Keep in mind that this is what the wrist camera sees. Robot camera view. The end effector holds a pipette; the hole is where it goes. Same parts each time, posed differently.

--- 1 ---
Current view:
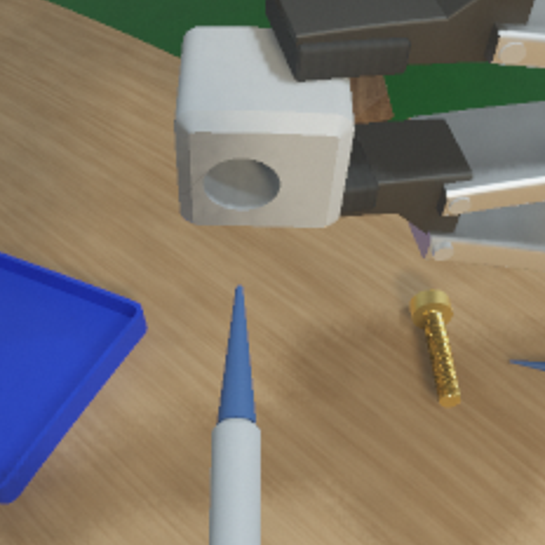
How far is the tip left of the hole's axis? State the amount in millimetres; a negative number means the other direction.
0.0
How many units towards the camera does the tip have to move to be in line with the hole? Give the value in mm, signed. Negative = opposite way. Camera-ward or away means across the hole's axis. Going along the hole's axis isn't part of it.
0.0
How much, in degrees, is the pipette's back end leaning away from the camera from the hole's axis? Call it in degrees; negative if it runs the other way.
0.0
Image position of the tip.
(239, 287)
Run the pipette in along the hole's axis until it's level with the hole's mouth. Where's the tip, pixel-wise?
(241, 185)

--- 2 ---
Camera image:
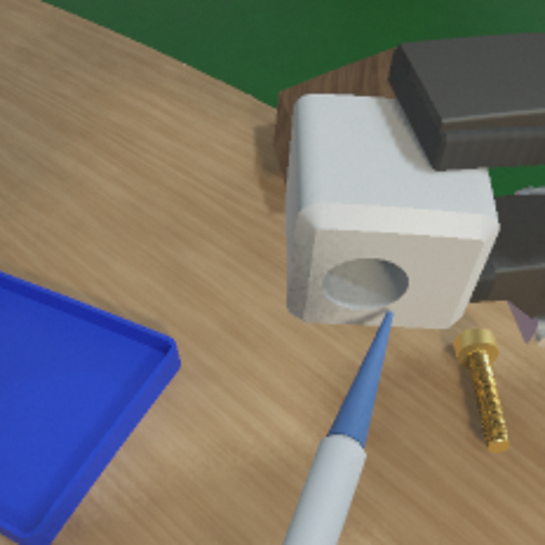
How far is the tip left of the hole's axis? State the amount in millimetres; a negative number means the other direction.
-3.1
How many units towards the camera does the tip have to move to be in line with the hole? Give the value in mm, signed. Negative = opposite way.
5.8
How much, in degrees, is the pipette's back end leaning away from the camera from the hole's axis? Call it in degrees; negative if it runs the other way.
-4.2
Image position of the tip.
(390, 313)
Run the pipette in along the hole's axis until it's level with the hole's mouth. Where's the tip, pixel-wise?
(389, 306)

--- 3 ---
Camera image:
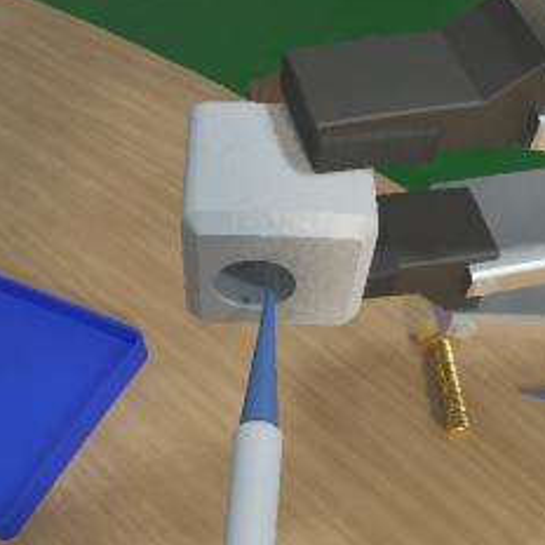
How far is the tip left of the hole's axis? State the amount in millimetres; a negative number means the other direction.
-2.3
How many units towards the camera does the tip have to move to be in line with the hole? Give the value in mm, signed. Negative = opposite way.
0.9
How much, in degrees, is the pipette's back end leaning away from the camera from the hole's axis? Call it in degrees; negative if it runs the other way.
-1.9
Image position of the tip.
(270, 292)
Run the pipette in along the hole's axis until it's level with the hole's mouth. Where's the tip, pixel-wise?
(270, 288)

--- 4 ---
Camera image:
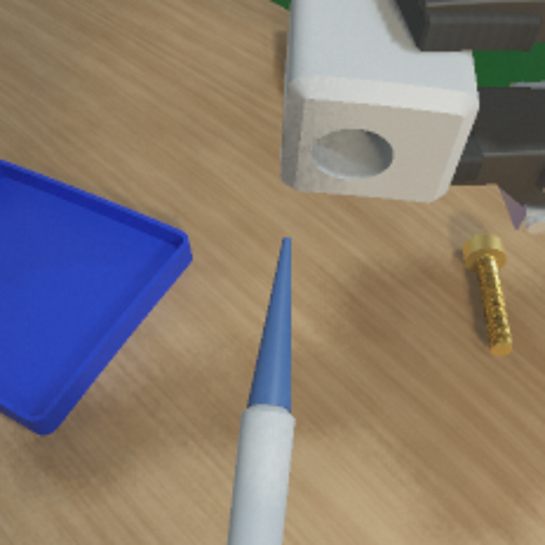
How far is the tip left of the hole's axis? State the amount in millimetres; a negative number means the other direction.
8.8
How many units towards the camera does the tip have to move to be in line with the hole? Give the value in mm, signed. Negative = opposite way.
-8.9
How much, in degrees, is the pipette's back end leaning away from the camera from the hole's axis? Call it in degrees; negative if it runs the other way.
8.3
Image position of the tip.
(286, 238)
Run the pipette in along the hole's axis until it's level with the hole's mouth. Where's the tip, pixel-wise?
(291, 114)
